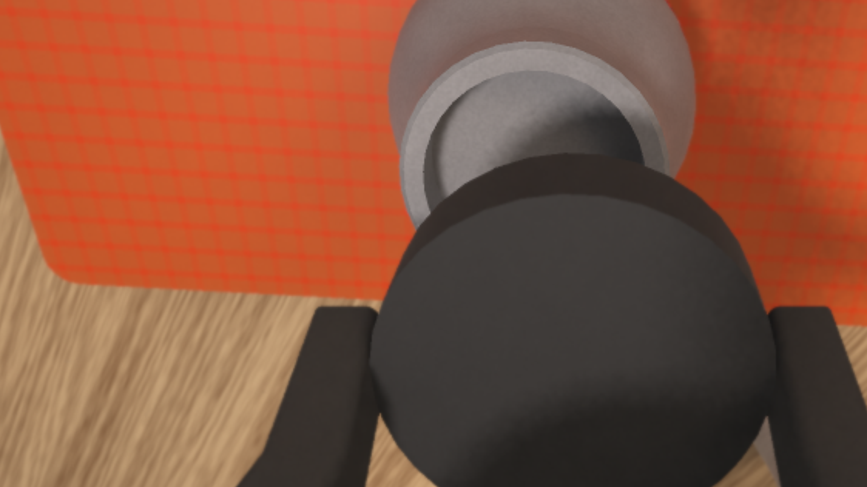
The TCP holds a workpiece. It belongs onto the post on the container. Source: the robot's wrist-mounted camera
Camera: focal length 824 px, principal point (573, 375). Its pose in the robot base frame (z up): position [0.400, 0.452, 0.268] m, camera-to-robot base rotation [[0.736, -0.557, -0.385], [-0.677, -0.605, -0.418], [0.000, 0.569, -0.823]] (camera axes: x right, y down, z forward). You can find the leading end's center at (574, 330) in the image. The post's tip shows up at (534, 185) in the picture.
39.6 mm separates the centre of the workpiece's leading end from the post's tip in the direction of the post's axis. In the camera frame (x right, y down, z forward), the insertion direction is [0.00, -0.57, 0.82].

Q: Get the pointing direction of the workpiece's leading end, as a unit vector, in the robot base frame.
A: [0.00, -0.02, -1.00]
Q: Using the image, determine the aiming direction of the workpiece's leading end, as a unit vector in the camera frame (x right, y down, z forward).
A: [0.02, -0.56, 0.83]
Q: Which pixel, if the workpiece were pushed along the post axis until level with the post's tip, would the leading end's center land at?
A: (574, 227)
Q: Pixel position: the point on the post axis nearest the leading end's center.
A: (525, 281)
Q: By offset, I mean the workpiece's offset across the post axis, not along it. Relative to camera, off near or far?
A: Far
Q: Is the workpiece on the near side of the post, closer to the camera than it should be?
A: No
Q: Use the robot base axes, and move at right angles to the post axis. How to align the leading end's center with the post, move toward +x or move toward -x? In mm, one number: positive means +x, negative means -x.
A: 0
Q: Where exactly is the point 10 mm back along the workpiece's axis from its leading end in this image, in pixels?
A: (573, 363)
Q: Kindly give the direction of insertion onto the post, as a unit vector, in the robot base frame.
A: [0.00, 0.00, -1.00]
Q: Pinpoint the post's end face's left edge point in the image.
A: (404, 178)
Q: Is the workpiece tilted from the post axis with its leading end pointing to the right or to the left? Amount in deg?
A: 1° right
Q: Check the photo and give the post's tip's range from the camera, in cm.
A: 16.5 cm
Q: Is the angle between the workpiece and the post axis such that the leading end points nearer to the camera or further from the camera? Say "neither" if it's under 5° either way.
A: neither
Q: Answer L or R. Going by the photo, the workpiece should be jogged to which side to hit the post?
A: L
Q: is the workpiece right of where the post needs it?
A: yes
